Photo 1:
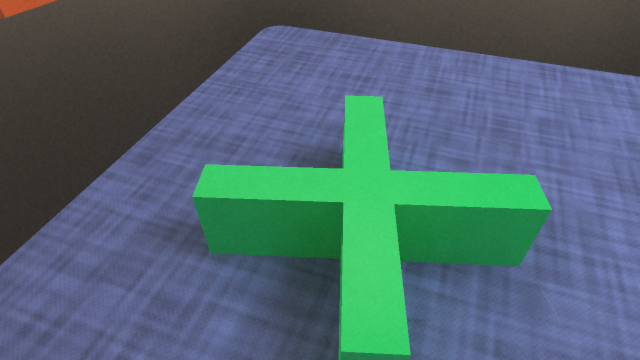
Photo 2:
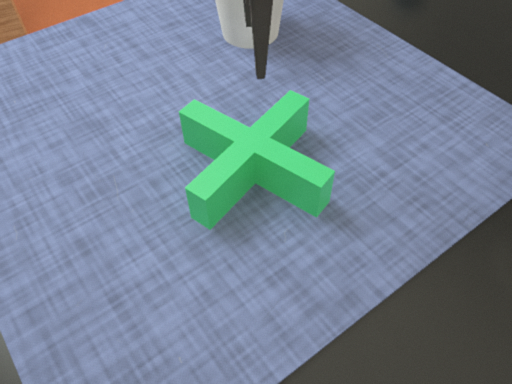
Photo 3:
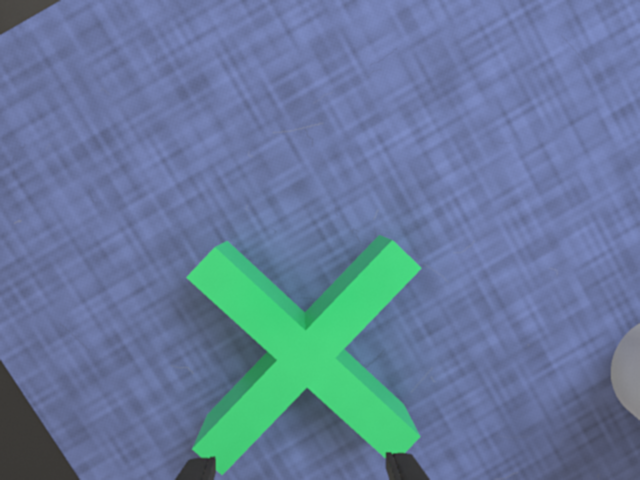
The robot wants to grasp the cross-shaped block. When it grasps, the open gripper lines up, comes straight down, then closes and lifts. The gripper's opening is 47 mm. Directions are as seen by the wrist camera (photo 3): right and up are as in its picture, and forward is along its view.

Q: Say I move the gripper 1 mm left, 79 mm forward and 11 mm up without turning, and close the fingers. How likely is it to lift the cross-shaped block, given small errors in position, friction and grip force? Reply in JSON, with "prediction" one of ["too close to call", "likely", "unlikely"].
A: {"prediction": "too close to call"}

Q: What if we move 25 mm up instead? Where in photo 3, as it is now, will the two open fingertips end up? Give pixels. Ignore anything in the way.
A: [216, 374] and [385, 371]

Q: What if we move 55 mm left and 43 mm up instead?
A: [16, 309] and [189, 307]
